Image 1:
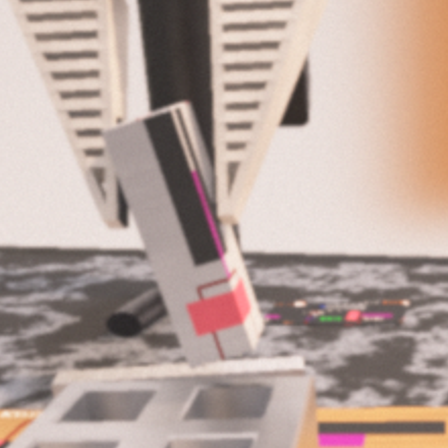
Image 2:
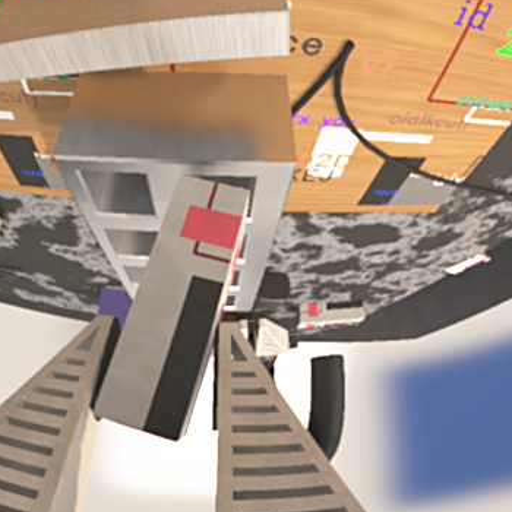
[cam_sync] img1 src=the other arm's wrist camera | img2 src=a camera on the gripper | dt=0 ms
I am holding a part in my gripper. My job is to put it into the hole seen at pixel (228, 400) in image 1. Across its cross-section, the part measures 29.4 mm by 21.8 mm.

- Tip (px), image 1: (228, 347)
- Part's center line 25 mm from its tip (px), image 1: (202, 274)
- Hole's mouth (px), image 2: (220, 200)
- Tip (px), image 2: (215, 204)
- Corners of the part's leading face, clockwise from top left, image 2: (182, 174), (248, 189), (243, 229), (187, 216)
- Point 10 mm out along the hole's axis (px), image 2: (220, 223)
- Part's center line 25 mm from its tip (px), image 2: (193, 273)
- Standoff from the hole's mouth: 12 mm
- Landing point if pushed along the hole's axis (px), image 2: (216, 173)
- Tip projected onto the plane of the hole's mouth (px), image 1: (231, 383)
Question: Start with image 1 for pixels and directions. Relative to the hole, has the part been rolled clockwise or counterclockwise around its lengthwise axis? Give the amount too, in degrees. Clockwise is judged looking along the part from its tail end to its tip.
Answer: 1° counterclockwise
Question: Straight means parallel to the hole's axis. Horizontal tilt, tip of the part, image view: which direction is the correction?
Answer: Left
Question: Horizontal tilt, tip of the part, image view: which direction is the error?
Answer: Right
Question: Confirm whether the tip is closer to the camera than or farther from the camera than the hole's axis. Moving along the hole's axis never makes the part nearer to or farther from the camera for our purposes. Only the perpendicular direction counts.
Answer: Farther
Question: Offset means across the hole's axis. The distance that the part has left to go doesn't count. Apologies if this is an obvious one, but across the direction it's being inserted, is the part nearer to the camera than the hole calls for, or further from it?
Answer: further
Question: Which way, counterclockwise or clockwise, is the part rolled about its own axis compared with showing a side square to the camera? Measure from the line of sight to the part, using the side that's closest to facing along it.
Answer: Clockwise
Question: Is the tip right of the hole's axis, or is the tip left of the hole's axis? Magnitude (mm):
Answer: 2 mm right
